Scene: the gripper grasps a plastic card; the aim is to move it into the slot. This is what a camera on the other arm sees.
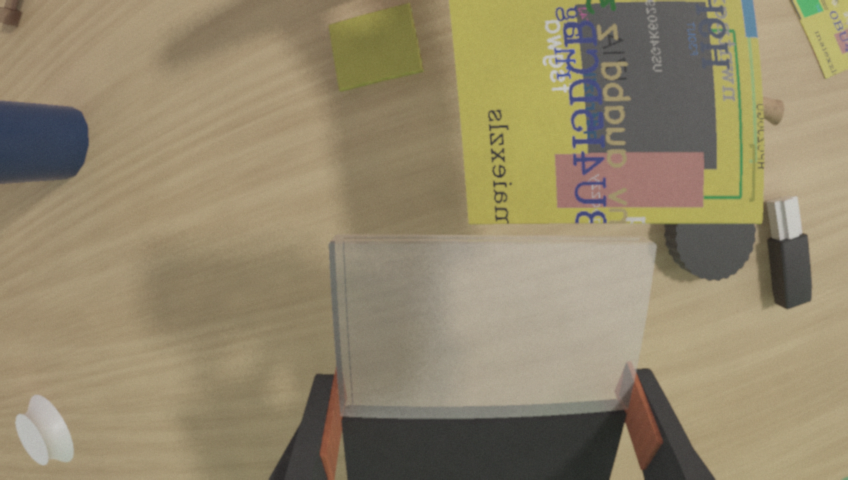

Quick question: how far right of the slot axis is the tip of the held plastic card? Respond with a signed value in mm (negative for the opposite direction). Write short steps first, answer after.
Tip at (617, 223), slot at (499, 238)
Gap along the axis ≈ 3.7 mm
Pushed straight in, it lands at (615, 243)
Its miss has a component of 117.2 px right
Scale that way ≈ 5.66 px/mm
Offset = 117.2 / 5.66 = 20.7 mm
So: 20.7
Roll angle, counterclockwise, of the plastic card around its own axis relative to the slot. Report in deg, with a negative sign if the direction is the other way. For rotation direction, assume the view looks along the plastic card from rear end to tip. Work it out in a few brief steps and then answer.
Across its tip, its midline runs from (476, 224) to (754, 223)
Matched to the slot, that would run from (473, 235) to (733, 213)
So it's rolled about 20° clockwise
So: -20
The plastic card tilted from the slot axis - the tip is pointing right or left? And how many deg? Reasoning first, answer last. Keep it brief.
Tip at (617, 223)
30 mm back along its center line: (608, 48)
If it were straight, that would be at (623, 49)
The difference has a component of 15.5 px left
At about 5.78 px/mm, that's 15.5 / 5.78 = 2.7 mm
Its rear end leans asin(2.7 / 30) = 5° that way, so its tip points right
So: 5 deg right
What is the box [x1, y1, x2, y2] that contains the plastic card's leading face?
[476, 222, 755, 224]
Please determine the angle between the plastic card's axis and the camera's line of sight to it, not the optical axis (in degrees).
78
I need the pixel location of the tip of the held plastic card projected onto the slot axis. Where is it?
(499, 217)
